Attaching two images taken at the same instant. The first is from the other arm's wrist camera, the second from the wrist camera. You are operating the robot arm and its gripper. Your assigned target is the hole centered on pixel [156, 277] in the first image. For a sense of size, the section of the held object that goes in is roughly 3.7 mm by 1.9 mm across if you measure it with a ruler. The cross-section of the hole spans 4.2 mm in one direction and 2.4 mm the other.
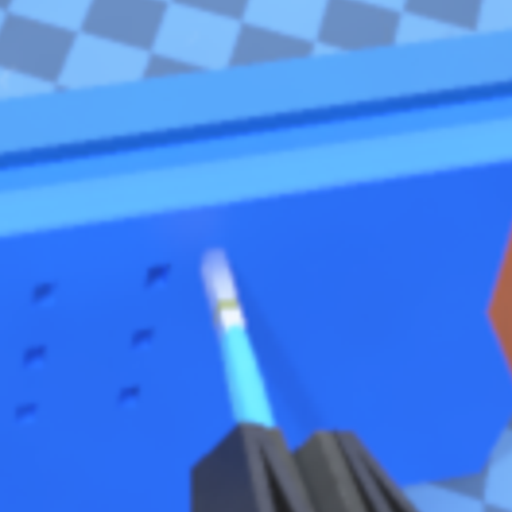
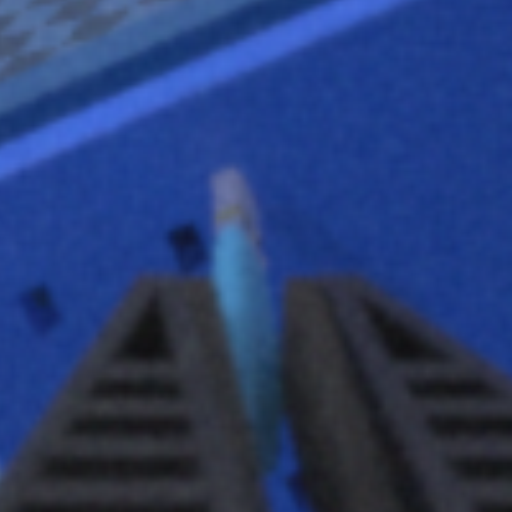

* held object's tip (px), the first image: (212, 258)
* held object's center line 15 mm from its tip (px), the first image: (244, 383)
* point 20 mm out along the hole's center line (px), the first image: (216, 441)
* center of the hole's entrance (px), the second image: (188, 249)
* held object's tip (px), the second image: (235, 190)
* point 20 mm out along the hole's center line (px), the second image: (217, 379)
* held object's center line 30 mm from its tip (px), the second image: (251, 417)
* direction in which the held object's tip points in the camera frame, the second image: [0.08, -0.45, 0.89]
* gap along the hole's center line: 1 mm
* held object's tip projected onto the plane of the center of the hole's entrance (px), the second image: (233, 184)
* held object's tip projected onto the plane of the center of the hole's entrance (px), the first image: (208, 250)

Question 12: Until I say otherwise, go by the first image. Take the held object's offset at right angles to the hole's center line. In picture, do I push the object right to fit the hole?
No

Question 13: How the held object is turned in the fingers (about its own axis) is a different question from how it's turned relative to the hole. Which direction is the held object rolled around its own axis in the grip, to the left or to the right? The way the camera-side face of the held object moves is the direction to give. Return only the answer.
left

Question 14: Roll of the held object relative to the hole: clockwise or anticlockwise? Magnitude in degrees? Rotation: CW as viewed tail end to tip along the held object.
anticlockwise, 4°

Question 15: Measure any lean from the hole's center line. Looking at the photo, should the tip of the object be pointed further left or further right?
It should be pointed further left.

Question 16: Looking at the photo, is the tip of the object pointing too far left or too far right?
It's pointing too far right.

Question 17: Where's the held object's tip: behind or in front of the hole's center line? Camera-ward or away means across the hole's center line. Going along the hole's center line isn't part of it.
in front

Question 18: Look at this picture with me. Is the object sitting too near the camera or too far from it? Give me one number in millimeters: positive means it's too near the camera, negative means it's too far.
+2 mm

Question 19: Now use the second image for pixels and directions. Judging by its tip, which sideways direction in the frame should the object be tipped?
Left
